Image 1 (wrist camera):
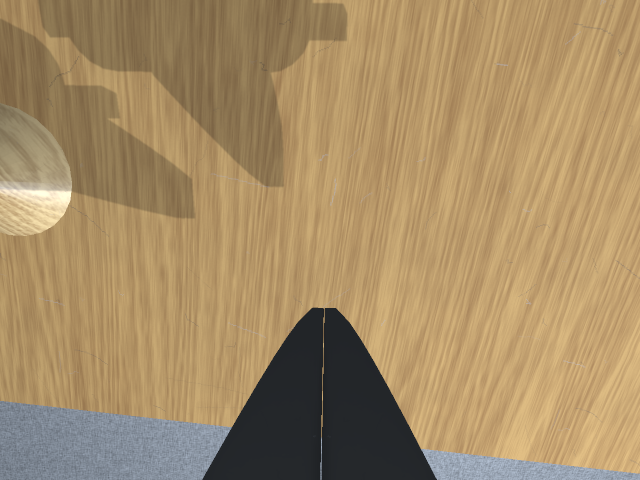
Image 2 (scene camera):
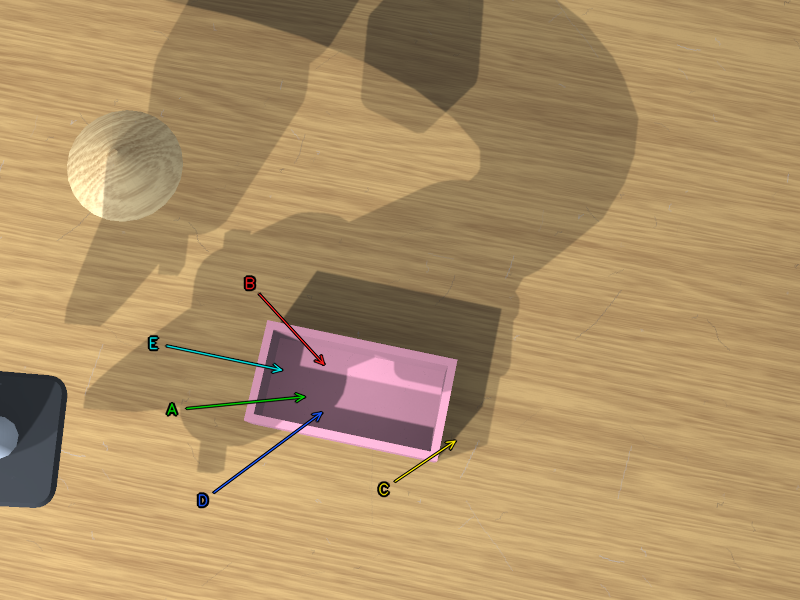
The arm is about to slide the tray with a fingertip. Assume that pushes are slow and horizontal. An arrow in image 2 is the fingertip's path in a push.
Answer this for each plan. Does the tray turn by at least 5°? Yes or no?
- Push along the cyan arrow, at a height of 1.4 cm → No
